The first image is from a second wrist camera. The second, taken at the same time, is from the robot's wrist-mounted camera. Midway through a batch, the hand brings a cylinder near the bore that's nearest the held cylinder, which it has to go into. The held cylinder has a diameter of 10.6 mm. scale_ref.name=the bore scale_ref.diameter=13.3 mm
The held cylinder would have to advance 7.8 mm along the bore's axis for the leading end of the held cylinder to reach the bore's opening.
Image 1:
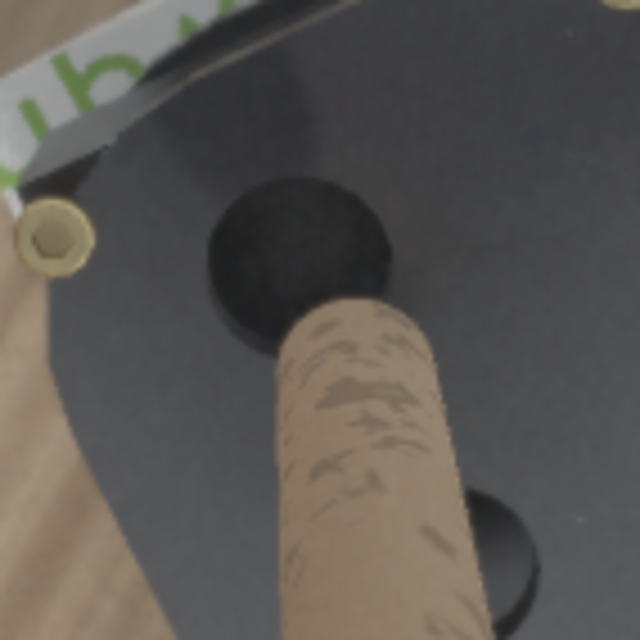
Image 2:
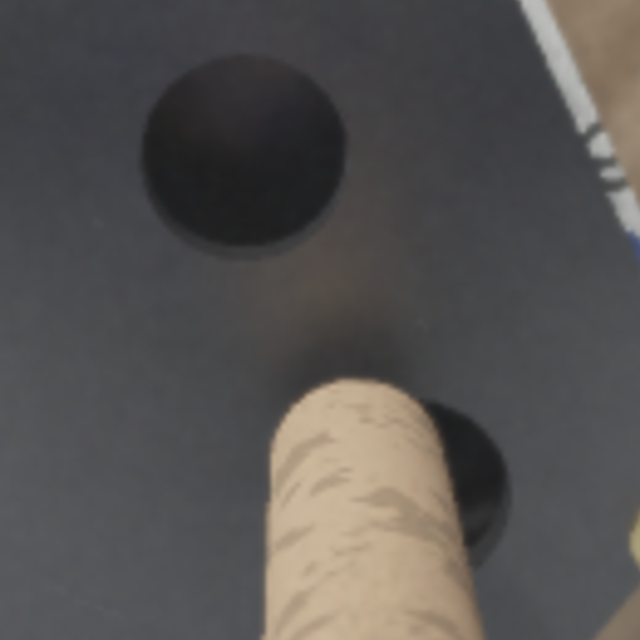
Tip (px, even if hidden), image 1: (354, 368)
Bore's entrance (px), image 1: (299, 269)
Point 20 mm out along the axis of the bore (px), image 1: (299, 346)
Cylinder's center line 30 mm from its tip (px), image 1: (375, 544)
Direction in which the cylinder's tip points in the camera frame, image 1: [0.01, -0.25, 0.97]
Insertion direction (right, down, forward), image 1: [0.02, -0.21, 0.98]
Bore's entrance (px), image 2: (409, 497)
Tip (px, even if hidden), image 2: (356, 459)
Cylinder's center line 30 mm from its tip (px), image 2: (370, 606)
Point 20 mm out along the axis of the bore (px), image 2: (428, 603)
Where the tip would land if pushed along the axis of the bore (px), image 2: (352, 424)
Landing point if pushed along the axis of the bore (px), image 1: (352, 338)
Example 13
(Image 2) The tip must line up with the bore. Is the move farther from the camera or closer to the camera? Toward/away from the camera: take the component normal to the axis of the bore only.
Farther
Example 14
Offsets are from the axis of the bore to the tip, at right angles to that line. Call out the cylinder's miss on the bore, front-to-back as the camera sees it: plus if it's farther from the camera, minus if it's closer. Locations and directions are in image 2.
-5.5 mm
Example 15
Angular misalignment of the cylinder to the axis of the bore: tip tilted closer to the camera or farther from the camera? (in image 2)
Farther
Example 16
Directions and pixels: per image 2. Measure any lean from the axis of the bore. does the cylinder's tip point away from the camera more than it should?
yes
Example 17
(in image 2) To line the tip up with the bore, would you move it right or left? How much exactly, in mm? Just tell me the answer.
Right, 2.9 mm
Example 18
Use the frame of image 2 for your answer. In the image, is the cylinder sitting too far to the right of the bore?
No
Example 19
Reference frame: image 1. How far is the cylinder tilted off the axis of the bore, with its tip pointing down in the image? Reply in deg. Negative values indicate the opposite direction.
-3
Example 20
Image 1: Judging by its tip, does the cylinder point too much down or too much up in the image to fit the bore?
up
